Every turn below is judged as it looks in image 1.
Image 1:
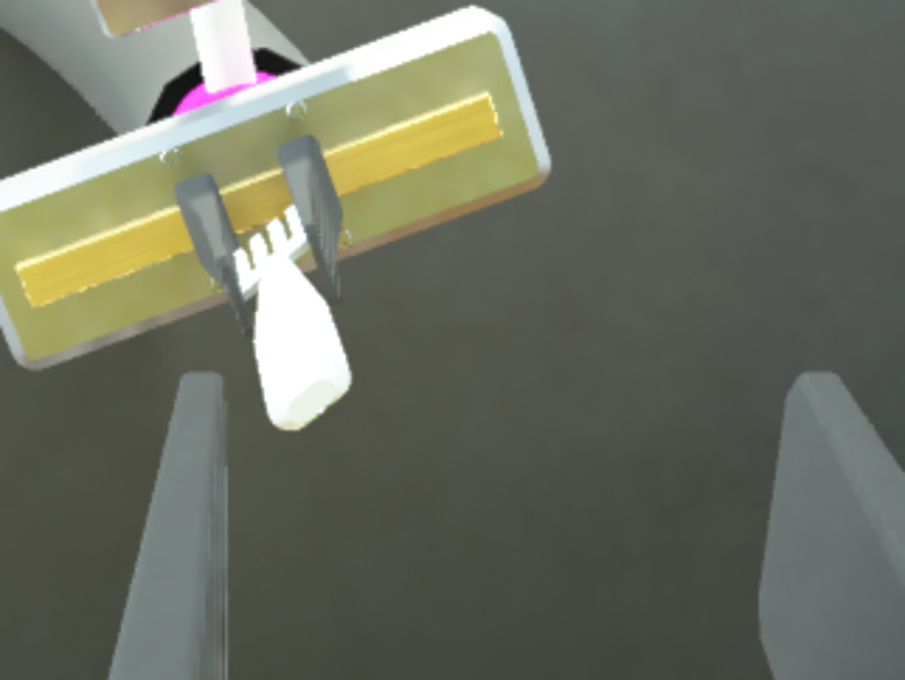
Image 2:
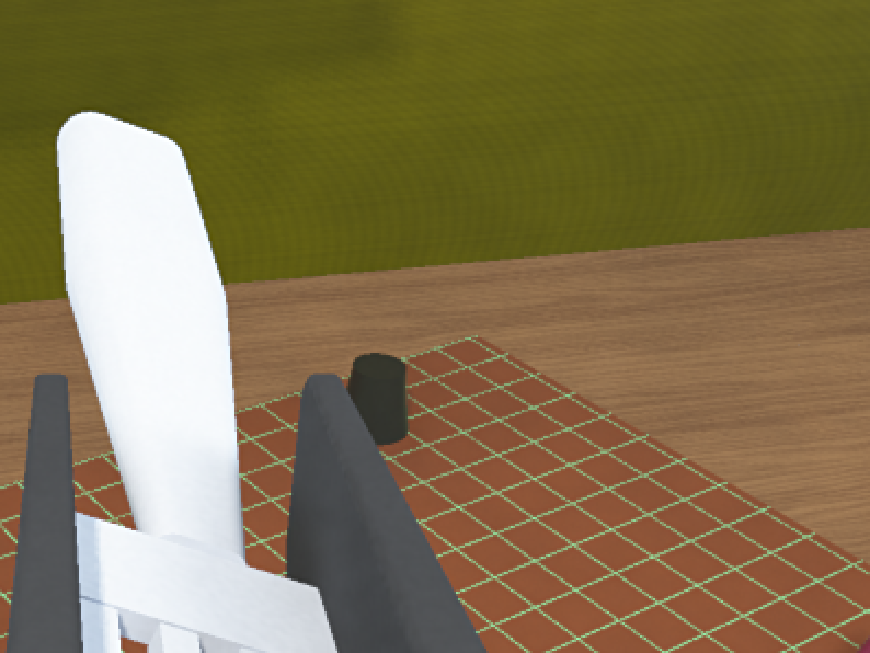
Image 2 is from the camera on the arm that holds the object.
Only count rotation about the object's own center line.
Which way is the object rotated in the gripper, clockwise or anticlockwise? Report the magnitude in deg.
anticlockwise, 20°
